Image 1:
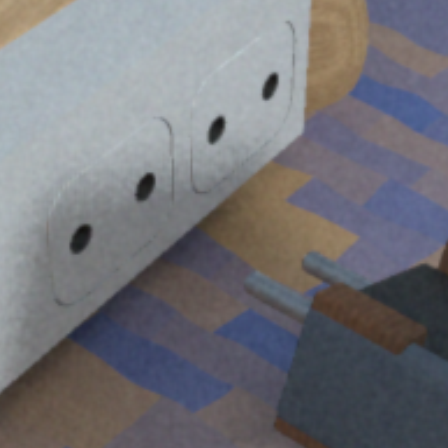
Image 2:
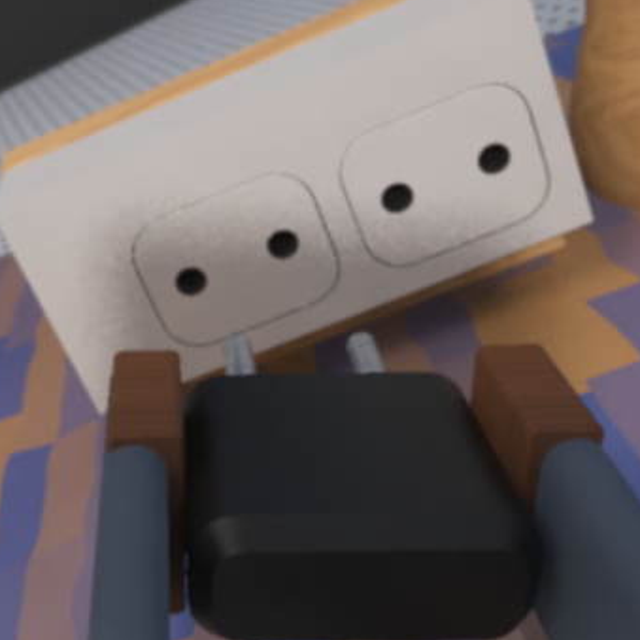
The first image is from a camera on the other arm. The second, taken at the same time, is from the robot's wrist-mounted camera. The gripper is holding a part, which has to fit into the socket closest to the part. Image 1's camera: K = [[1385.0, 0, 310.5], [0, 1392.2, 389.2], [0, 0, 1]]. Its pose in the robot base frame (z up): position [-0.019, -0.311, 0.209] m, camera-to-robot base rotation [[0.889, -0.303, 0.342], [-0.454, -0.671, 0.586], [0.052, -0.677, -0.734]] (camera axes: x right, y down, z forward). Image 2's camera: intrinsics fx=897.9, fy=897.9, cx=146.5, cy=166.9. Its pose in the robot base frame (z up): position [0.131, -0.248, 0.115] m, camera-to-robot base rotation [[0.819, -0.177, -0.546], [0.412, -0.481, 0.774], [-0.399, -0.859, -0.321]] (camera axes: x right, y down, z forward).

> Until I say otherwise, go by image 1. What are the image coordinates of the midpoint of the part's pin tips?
(279, 269)

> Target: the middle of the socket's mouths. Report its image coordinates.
(113, 212)

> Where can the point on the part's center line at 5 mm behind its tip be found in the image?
(301, 281)

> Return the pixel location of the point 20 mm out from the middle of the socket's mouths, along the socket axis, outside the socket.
(197, 255)

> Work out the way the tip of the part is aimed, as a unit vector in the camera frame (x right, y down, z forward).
[-0.80, -0.47, 0.38]

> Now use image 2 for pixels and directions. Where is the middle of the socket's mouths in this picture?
(236, 263)

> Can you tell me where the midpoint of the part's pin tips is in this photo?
(298, 344)

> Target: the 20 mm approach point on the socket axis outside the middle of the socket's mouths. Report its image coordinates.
(251, 314)

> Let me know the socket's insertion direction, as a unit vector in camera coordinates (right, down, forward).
[-0.03, -0.34, 0.94]

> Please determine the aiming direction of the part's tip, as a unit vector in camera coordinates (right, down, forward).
[0.01, -0.35, 0.94]

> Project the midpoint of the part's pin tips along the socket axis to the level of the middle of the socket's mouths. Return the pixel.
(263, 250)

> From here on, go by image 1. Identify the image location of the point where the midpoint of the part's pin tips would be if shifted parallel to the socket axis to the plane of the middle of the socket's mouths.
(132, 195)

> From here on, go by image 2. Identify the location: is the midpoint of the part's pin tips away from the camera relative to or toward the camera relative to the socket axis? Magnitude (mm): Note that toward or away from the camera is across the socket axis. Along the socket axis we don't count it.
0.8 mm toward

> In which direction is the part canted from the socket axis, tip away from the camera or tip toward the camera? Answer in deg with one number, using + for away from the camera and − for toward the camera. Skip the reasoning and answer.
0

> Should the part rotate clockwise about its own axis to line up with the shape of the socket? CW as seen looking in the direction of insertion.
no

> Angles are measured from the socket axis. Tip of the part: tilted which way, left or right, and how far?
3° to the right

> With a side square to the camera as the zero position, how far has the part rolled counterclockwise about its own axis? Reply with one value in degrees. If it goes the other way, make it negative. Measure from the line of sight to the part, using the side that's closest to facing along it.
-15
